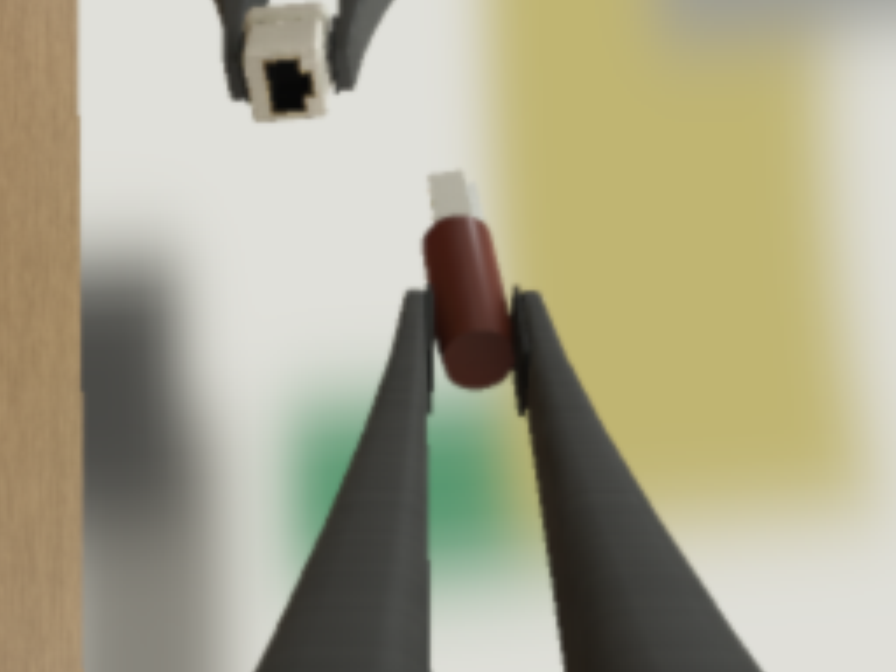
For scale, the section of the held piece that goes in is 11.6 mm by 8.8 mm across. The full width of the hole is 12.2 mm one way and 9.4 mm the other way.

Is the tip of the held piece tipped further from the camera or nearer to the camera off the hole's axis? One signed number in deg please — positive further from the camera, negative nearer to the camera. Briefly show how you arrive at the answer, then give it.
Tip at (447, 196)
30 mm back along its center line: (467, 302)
If it were straight, that would be at (460, 291)
The difference has a component of 11.8 px further from the camera
At about 4.96 px/mm, that's 11.8 / 4.96 = 2.4 mm
Its rear end leans asin(2.4 / 30) = 5° that way, so its tip points nearer to the camera
Answer: -5
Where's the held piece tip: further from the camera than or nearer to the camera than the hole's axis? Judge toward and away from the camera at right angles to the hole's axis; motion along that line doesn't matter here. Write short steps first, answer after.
Tip at (447, 196), hole at (285, 86)
Gap along the axis ≈ 31.2 mm
Pushed straight in, it lands at (437, 121)
Its miss has a component of 33.0 px further from the camera
Scale that way ≈ 4.26 px/mm
Offset = 33.0 / 4.26 = 7.7 mm
Answer: further
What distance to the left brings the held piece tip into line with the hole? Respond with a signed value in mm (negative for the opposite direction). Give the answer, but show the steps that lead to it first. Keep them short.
Tip at (447, 196), hole at (285, 86)
Gap along the axis ≈ 31.2 mm
Pushed straight in, it lands at (437, 121)
Its miss has a component of 152.7 px to the right
Scale that way ≈ 4.75 px/mm
Offset = 152.7 / 4.75 = 32.1 mm
Answer: 32.1
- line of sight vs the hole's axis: 25 degrees
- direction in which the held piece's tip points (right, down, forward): [-0.10, -0.55, 0.83]
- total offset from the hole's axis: 33.1 mm
